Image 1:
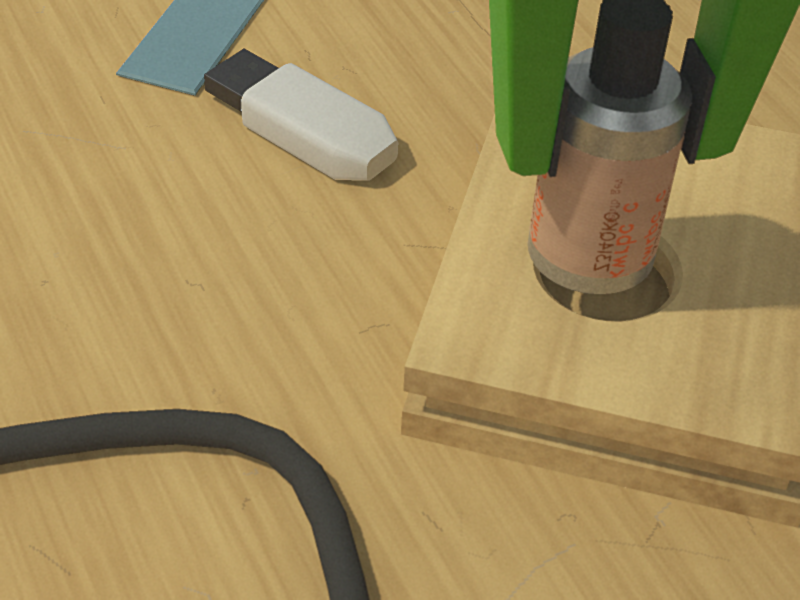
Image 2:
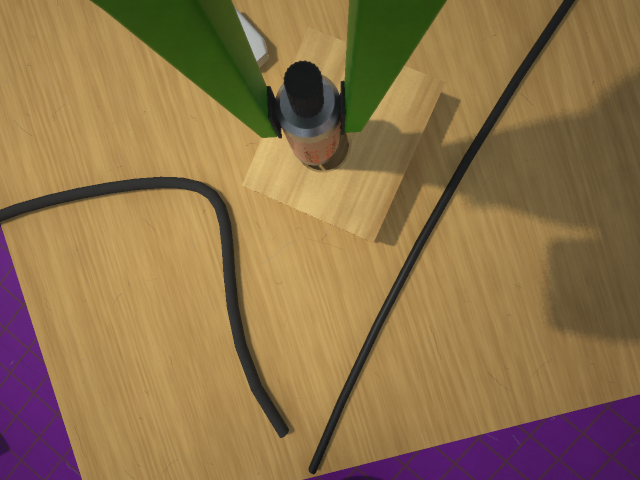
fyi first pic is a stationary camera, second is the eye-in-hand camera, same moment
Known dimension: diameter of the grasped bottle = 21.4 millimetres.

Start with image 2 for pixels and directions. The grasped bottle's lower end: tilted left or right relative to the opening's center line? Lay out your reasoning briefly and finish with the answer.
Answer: Lower end at (315, 142)
30 mm back along its center line: (309, 112)
If it were straight, that would be at (307, 115)
The difference has a component of 2.3 px right
At about 2.93 px/mm, that's 2.3 / 2.93 = 0.8 mm
Its upper end leans asin(0.8 / 30) = 2° that way, so its lower end points left
So: Left
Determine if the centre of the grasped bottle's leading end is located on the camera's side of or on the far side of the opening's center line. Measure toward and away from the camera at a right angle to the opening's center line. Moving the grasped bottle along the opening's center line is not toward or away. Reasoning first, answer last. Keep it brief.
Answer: Image 2: lower end at (315, 142), opening at (323, 144)
Image 1: lower end at (589, 258), opening at (607, 266)
Let g be the gap along the axis, d the offset away from image 2's camera, and s the offset to the right in image 2
s ≈ -3.4 mm
In image 2 it looks 1.4 mm out along the axis: 0.3 g + 0.95 d + 0.04 s = 1.4
In image 1 it looks 0.8 mm out along the axis: 0.72 g + 0.57 d + 0.4 s = 0.8
Solving: g = 2.3 mm, d = 0.9 mm
So: Far side
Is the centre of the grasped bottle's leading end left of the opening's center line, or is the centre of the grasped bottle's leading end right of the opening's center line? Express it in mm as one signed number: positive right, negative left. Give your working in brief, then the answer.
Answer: Lower end at (315, 142), opening at (323, 144)
Gap along the axis ≈ 2.4 mm
Pushed straight in, it lands at (315, 144)
Its miss has a component of 7.6 px left
Scale that way ≈ 2.21 px/mm
Offset = 7.6 / 2.21 = 3.4 mm
So: -3.4
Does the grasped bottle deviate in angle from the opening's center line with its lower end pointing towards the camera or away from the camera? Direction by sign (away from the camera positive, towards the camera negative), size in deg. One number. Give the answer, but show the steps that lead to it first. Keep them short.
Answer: If it were straight, the grasped bottle would be seen about 18° from end-on
It's seen about 20° from end-on
Its upper end leans 20 - 18 = 2° away from the camera, so its lower end points towards the camera
So: -2
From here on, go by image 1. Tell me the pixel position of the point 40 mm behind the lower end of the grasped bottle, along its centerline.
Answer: (626, 63)
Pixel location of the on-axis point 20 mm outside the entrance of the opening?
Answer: (624, 179)
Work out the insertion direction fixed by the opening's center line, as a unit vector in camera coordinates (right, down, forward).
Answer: [-0.04, 0.69, 0.73]
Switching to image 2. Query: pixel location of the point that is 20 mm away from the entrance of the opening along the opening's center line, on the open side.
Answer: (320, 128)
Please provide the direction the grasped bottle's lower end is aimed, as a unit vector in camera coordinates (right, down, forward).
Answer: [0.05, 0.01, 1.00]
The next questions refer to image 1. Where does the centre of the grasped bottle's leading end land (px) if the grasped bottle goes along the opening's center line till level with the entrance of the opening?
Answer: (587, 268)
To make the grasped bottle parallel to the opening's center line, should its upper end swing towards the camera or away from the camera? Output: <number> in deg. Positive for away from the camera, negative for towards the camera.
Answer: -2
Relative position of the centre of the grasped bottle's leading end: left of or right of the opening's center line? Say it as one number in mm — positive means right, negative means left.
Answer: -3.3
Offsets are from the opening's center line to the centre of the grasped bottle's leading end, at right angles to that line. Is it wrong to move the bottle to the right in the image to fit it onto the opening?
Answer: No
